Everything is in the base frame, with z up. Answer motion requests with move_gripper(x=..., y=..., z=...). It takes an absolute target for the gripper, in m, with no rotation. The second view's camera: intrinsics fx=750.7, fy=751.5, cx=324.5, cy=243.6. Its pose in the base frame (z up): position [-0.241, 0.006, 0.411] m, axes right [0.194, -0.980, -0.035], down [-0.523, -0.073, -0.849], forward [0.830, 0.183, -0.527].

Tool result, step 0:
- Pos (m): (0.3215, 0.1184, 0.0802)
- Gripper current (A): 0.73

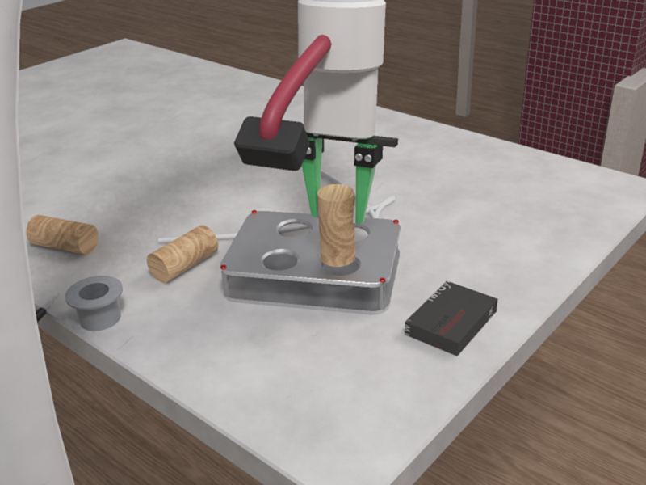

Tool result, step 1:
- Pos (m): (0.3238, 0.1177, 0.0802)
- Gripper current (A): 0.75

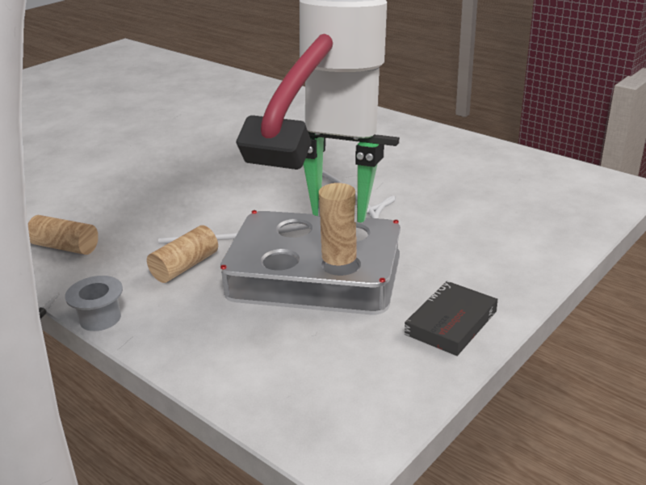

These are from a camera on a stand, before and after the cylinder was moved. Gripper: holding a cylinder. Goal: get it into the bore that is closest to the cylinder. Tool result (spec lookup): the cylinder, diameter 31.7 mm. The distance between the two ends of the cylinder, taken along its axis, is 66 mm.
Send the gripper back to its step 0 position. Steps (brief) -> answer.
Now at (0.3238, 0.1177, 0.0802)
Move by (-0.0023, 0.0007, 0.0000)
x: 0.3238 - 0.0023 = 0.3215
y: 0.1177 + 0.0007 = 0.1184
z: 0.0802 + 0.0000 = 0.0802
Answer: move_gripper(x=0.3215, y=0.1184, z=0.0802)
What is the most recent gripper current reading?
0.75 A
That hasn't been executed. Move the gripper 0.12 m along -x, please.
move_gripper(x=0.2038, y=0.1177, z=0.0802)
